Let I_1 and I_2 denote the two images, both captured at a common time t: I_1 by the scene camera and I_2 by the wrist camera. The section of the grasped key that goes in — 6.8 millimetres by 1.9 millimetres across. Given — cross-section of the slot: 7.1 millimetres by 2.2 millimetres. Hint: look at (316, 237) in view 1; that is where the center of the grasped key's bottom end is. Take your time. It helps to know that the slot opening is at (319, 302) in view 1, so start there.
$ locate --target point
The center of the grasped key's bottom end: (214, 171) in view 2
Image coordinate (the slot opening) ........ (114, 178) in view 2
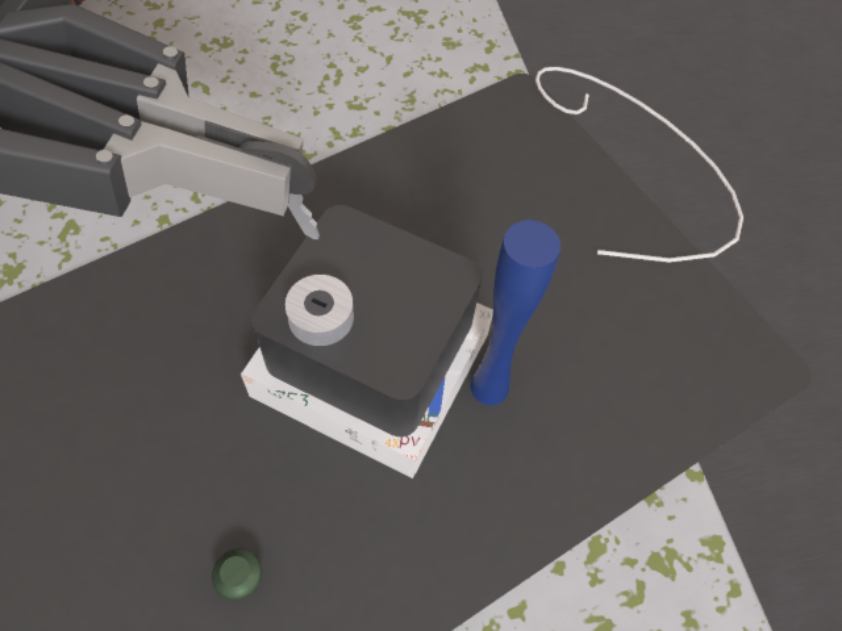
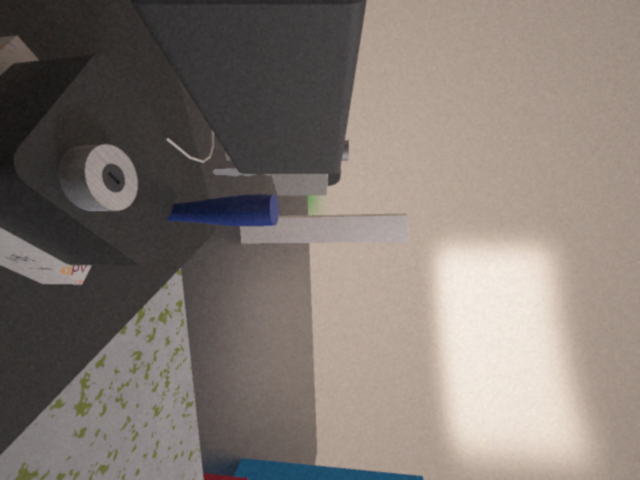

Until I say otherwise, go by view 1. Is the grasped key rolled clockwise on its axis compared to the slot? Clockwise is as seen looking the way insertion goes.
no
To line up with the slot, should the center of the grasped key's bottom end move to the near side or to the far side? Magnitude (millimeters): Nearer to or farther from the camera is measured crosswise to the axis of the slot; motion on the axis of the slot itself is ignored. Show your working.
View 1: tip at (316, 237), slot at (319, 302)
View 2: tip at (214, 171), slot at (114, 178)
Let g be the gap along the axis, d the offset away from view 1's camera, and s the offset to the right in view 1
s ≈ 2.6 mm
In view 1 it looks 24.7 mm out along the axis: 0.51 g + 0.86 d - 0.01 s = 24.7
In view 2 it looks 36.7 mm out along the axis: 0.75 g + 0.08 d + 0.66 s = 36.7
Solving: g = 46.5 mm, d = 1.2 mm
So: near side, 1.2 mm
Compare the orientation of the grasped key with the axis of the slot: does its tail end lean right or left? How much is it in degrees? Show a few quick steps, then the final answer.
Tip at (316, 237)
50 mm back along its center line: (270, 157)
If it were straight, that would be at (303, 146)
The difference has a component of 34.8 px left
At about 3.18 px/mm, that's 34.8 / 3.18 = 10.9 mm
Its tail end leans asin(10.9 / 50) = 13° that way, so its tip points right
So: left, 13°
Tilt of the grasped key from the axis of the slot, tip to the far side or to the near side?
far side
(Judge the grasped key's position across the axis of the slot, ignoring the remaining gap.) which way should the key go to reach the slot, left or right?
left
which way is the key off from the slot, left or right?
right
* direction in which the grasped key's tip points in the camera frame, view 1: [0.17, 0.41, 0.89]
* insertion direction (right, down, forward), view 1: [-0.04, 0.49, 0.87]
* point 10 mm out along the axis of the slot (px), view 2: (134, 177)
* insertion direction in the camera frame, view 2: [-0.99, 0.01, 0.15]
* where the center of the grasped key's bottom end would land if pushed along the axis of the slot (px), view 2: (118, 175)
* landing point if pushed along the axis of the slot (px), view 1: (324, 299)
